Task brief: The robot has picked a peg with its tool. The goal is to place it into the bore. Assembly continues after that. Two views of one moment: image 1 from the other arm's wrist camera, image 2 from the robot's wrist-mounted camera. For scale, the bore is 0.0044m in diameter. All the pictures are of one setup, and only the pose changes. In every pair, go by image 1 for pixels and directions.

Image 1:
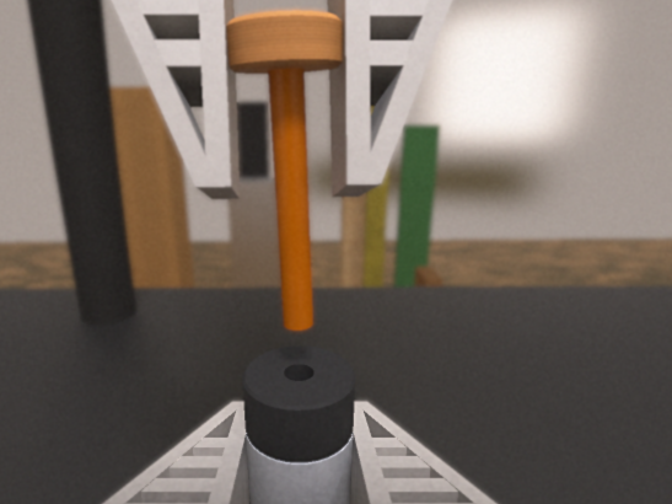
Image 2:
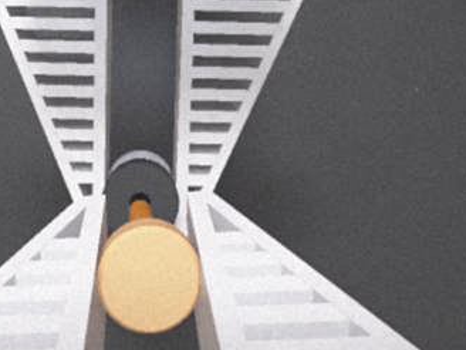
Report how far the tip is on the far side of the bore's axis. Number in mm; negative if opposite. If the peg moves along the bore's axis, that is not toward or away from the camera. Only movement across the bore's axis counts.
-0.1

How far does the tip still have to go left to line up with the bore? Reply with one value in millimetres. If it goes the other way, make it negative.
0.0

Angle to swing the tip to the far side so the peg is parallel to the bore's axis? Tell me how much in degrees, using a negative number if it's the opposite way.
0

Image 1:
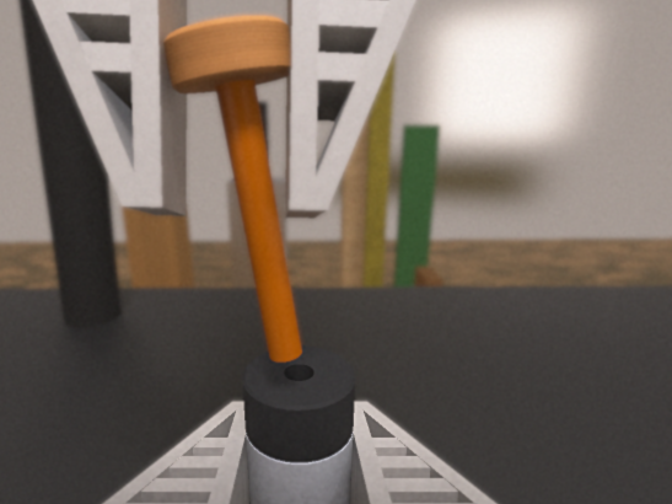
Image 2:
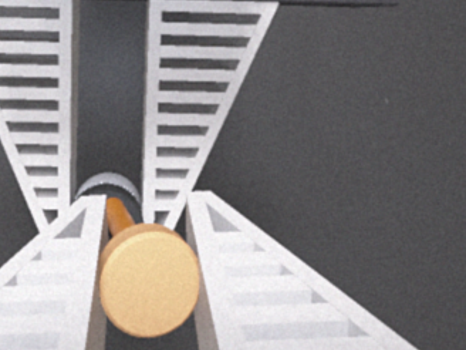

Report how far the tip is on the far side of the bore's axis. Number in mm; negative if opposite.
-6.0

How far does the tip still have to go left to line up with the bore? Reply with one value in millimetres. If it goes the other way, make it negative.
-1.8

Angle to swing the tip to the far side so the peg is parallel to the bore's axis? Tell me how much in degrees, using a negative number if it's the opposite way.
2

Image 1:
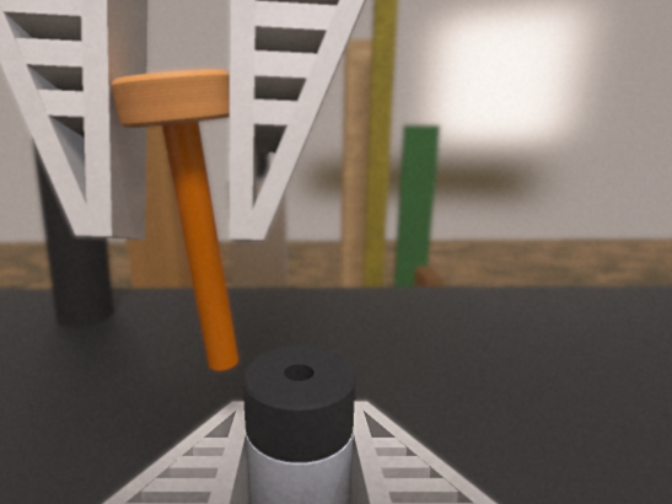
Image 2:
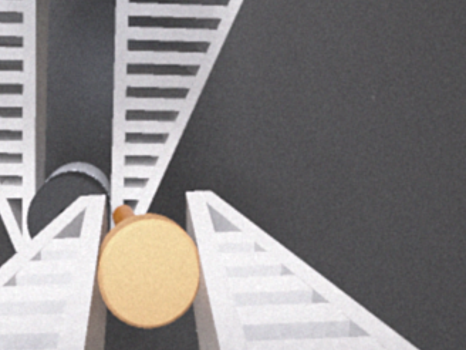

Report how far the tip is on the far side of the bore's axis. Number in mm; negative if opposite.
-0.2

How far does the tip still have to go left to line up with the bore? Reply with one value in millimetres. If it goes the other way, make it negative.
-10.7

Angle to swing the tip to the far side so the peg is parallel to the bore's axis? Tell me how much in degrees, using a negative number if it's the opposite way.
-1

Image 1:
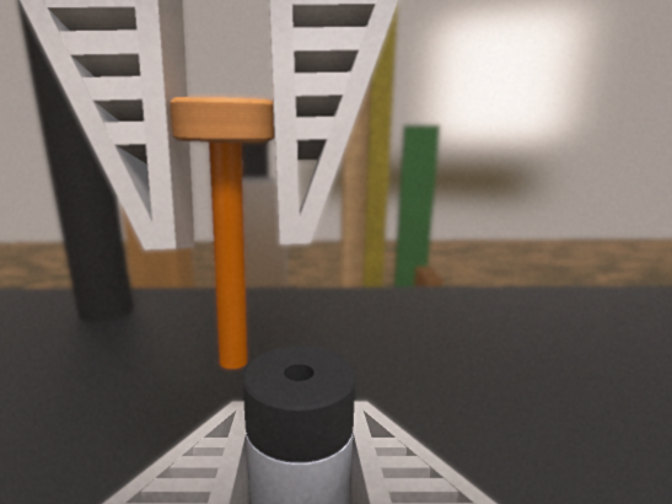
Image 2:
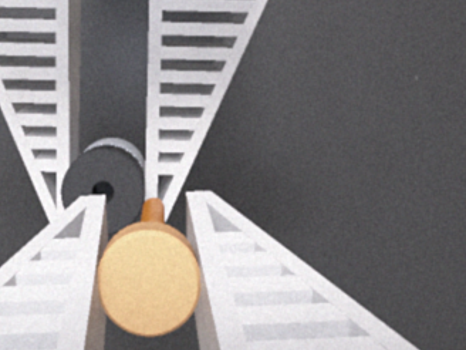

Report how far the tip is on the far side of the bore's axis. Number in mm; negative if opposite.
3.6

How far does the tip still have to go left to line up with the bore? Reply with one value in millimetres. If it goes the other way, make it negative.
-9.6

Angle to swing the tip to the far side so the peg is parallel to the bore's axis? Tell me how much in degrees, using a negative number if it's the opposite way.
1

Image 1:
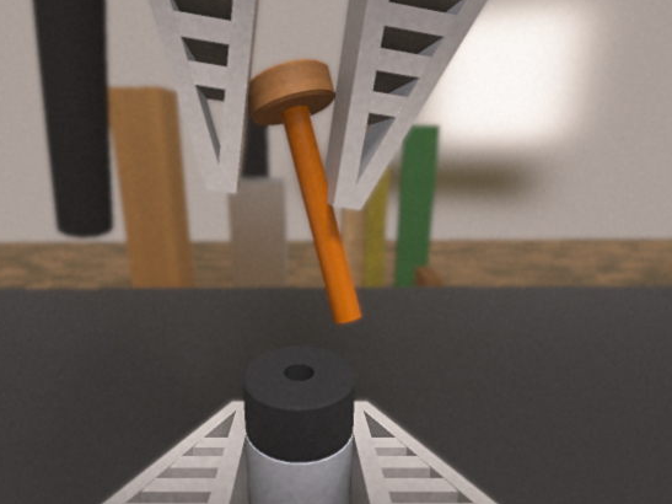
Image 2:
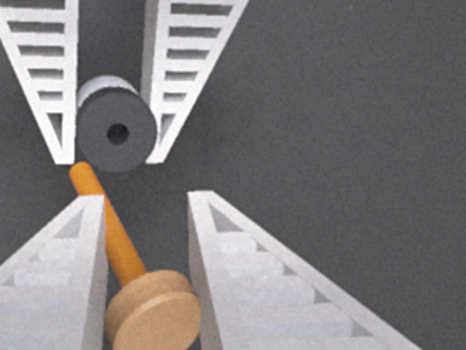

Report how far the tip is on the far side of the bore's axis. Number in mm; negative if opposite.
6.1

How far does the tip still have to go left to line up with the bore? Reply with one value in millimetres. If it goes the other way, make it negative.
7.2

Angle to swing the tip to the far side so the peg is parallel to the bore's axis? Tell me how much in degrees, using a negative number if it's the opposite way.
15

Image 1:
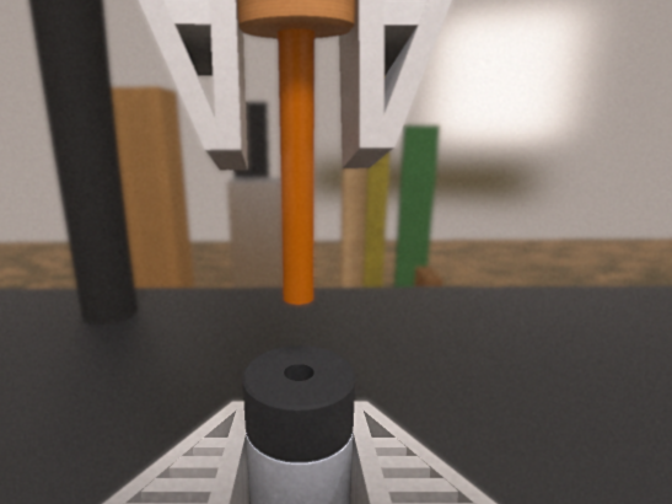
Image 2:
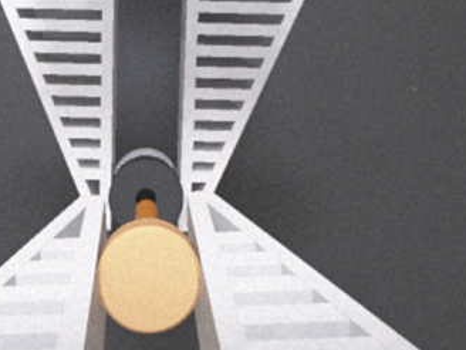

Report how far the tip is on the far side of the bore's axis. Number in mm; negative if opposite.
0.0

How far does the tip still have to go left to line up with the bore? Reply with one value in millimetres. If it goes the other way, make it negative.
0.0

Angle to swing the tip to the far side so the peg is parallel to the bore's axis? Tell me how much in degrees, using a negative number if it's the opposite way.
0
